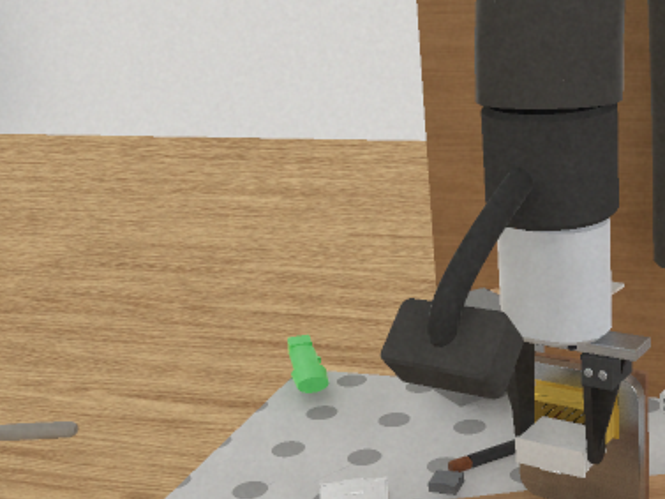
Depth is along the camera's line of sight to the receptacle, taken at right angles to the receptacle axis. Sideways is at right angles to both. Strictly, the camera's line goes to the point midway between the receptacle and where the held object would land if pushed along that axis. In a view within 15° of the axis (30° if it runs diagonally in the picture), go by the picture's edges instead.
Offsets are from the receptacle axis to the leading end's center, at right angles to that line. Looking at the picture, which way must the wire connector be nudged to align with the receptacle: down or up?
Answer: Up

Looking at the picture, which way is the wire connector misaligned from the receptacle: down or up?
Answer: Down
